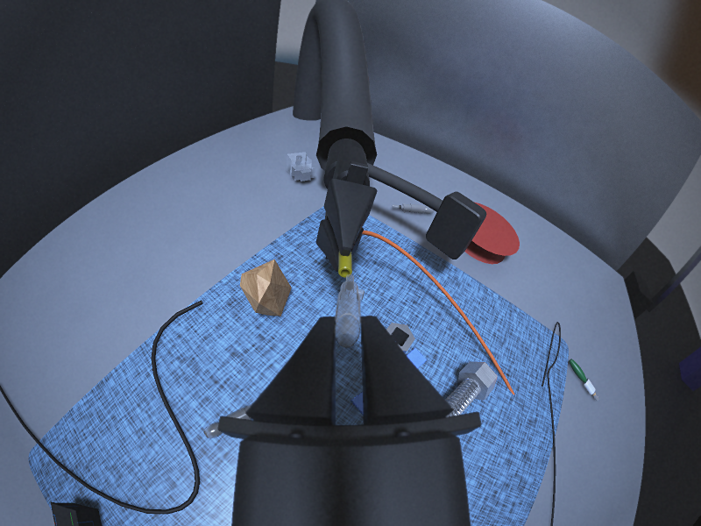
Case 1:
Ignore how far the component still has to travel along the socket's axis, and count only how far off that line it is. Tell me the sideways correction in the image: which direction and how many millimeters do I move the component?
Left, 2.9 mm
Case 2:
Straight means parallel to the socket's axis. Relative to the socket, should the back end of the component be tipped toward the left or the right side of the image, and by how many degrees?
Toward the right side, 2 degrees
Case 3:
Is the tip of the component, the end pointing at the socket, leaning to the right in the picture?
Yes
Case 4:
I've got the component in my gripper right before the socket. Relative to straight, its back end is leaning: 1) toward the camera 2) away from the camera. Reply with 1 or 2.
1
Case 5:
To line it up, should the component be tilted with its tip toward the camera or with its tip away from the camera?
Tilt it 20° with its tip toward the camera.
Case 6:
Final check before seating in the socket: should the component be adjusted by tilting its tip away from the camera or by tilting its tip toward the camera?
It should be adjusted by tilting its tip 20° toward the camera.
